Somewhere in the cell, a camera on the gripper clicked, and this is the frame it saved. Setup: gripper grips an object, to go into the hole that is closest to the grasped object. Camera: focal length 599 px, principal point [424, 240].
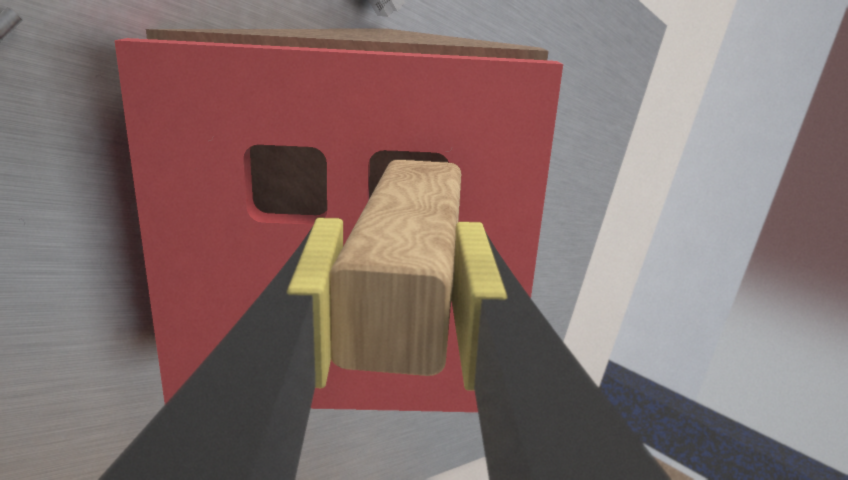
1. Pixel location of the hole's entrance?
[408, 190]
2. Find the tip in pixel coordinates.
[422, 196]
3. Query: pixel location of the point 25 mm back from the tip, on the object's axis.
[414, 227]
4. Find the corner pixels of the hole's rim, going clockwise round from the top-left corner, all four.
[368, 149], [451, 153], [445, 229], [367, 226]
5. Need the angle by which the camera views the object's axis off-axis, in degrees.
18
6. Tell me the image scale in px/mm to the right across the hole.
3.4
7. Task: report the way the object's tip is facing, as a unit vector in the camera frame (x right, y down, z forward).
[0.08, -0.37, 0.93]
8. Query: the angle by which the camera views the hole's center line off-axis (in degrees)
18
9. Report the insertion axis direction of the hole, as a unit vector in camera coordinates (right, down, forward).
[-0.03, -0.39, 0.92]
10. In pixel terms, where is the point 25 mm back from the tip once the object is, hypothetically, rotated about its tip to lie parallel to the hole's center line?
[426, 229]
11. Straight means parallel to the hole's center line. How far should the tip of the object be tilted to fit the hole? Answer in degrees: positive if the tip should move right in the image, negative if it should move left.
-7°
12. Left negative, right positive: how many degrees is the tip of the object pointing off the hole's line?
7°
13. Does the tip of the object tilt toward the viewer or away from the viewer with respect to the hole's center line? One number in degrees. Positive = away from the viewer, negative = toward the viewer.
1
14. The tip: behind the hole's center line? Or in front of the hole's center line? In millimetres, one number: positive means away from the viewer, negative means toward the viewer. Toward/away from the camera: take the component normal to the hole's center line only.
0
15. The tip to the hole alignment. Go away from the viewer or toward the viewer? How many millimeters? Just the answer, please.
0 mm
